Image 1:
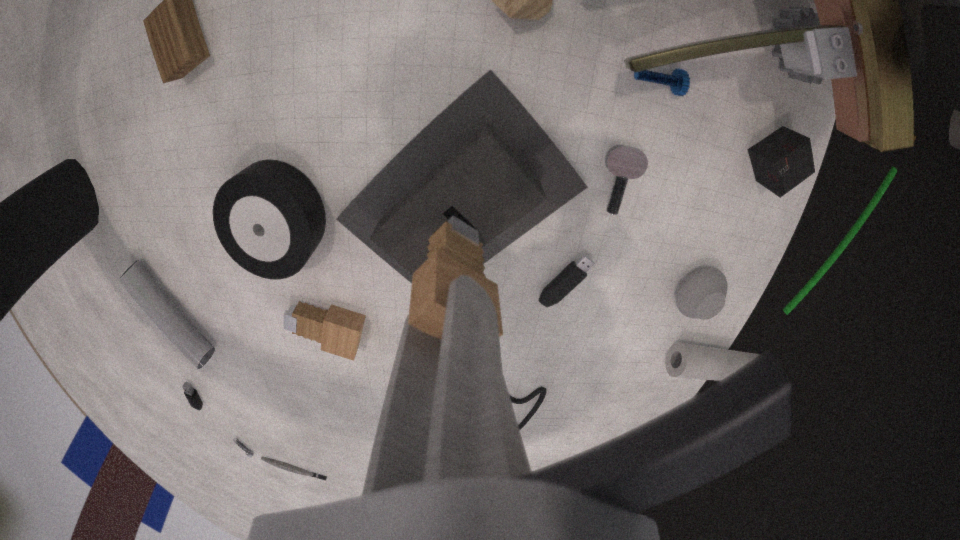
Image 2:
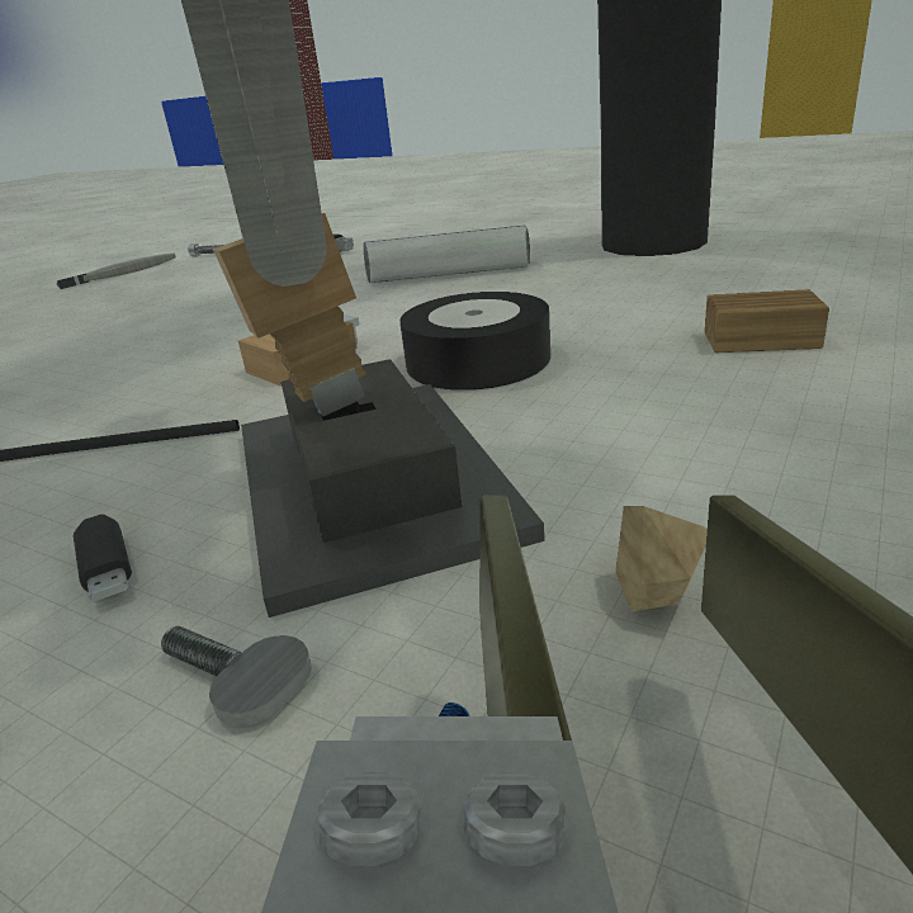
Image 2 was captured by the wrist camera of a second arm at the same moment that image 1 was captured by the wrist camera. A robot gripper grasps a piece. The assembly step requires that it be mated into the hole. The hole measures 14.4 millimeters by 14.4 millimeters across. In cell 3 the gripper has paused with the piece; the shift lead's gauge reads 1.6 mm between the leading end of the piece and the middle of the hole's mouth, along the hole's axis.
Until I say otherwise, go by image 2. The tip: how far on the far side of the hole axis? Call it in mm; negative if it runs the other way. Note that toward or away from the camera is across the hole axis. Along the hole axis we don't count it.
-0.8
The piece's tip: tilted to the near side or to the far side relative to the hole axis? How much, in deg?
near side, 4 degrees
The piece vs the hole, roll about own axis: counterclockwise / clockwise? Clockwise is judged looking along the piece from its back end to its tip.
counterclockwise
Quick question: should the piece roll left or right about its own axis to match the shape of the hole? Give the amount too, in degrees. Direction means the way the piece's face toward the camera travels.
left, 7 degrees
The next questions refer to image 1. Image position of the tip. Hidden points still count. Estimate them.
(455,232)
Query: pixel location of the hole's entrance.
(451,228)
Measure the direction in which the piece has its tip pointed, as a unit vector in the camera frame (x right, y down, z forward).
[-0.05, -0.71, 0.70]
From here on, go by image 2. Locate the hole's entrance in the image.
(345,405)
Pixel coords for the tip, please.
(338,402)
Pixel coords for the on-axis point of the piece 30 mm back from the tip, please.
(294,296)
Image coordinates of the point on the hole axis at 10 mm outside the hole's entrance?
(338,371)
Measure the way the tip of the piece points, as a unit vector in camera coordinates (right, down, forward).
[0.29, 0.86, 0.43]
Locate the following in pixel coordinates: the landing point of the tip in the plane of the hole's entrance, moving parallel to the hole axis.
(339,407)
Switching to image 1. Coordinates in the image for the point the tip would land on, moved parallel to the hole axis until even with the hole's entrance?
(456,230)
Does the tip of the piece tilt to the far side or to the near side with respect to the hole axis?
near side
